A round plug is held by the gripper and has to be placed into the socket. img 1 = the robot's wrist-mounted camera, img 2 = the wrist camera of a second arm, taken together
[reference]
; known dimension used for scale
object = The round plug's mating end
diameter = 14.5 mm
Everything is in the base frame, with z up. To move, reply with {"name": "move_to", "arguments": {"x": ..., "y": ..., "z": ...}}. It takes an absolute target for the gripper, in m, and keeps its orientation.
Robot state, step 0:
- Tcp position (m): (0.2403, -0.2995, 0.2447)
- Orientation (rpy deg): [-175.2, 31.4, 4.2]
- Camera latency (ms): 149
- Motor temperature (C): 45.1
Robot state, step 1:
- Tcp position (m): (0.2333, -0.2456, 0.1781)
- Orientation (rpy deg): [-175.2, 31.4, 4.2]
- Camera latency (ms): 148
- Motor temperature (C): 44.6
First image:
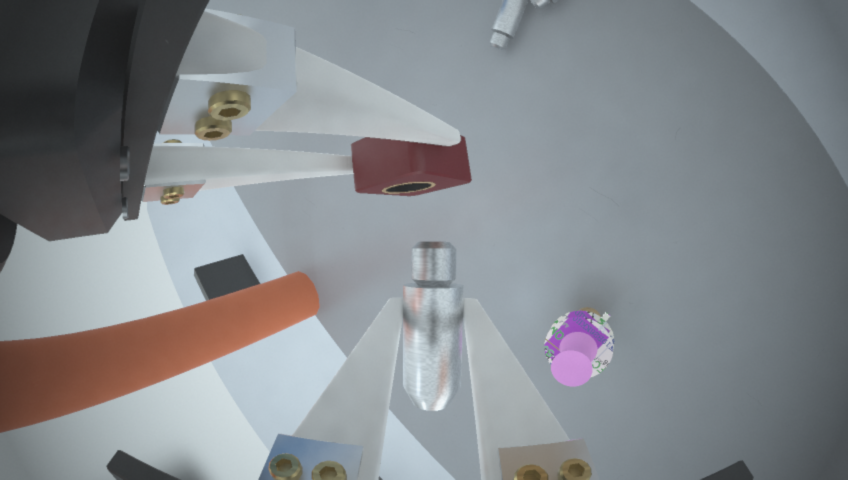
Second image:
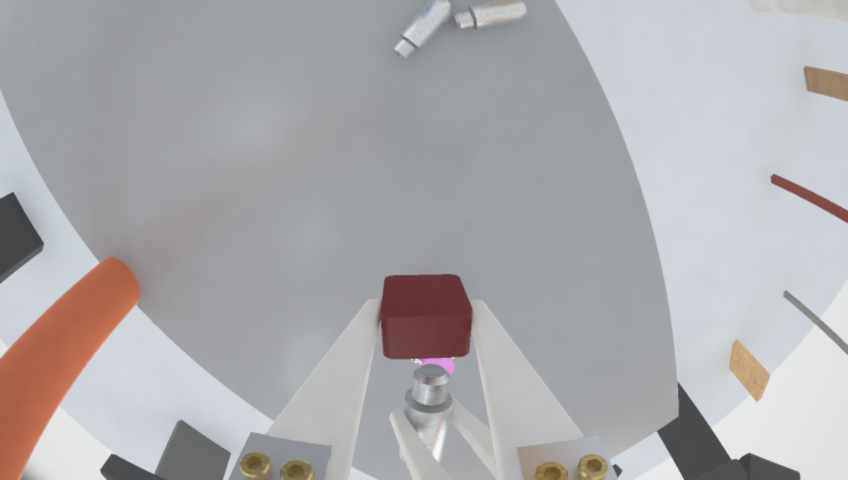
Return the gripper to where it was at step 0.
{"name": "move_to", "arguments": {"x": 0.2403, "y": -0.2995, "z": 0.2447}}
